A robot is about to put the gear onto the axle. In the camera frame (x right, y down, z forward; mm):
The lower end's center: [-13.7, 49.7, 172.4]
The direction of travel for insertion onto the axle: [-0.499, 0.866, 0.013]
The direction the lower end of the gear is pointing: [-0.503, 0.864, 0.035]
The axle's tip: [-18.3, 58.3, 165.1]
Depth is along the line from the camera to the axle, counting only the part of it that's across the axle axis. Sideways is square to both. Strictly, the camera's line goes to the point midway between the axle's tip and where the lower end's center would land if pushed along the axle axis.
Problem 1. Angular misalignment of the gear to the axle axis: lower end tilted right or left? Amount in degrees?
0 degrees
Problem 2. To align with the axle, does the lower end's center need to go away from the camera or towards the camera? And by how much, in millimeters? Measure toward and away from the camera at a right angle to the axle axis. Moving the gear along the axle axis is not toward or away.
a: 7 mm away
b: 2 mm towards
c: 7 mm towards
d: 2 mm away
c
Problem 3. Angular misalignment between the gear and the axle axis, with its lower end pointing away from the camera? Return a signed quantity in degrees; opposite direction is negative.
1
